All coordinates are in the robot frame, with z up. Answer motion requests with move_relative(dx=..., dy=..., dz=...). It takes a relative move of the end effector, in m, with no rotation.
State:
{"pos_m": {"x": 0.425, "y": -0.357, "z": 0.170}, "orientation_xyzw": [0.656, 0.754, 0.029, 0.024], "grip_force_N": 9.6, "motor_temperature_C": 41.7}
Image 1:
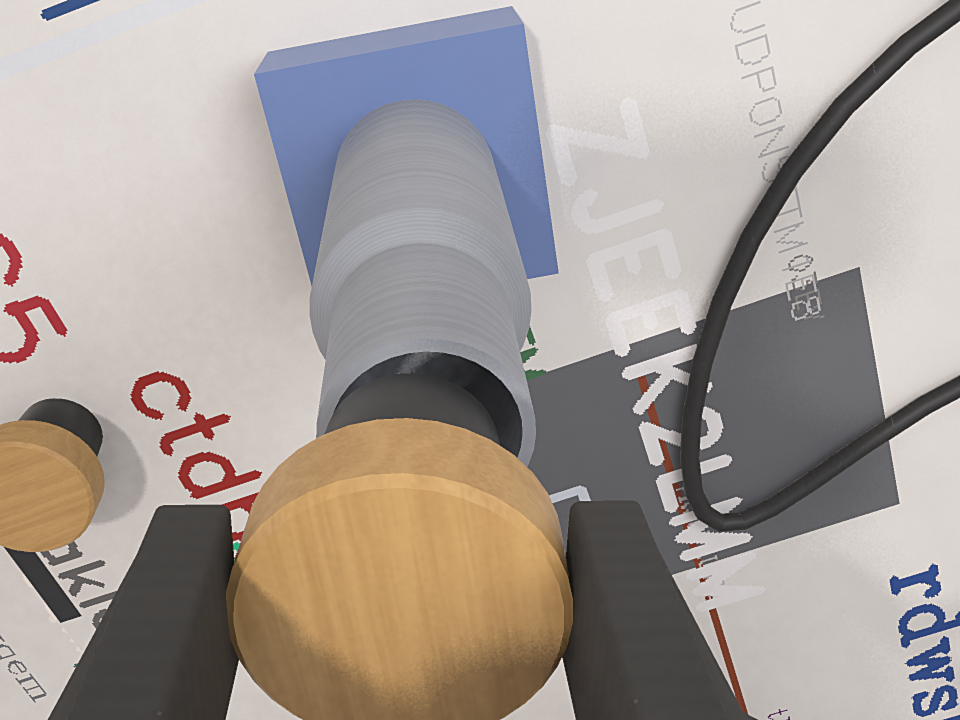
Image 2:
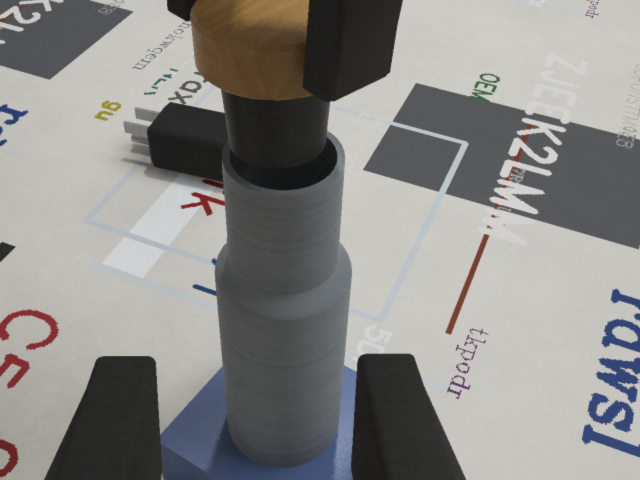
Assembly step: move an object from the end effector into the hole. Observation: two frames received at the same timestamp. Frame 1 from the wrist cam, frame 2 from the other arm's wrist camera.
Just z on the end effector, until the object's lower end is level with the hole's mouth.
move_relative(dx=0.000, dy=0.000, dz=-0.003)
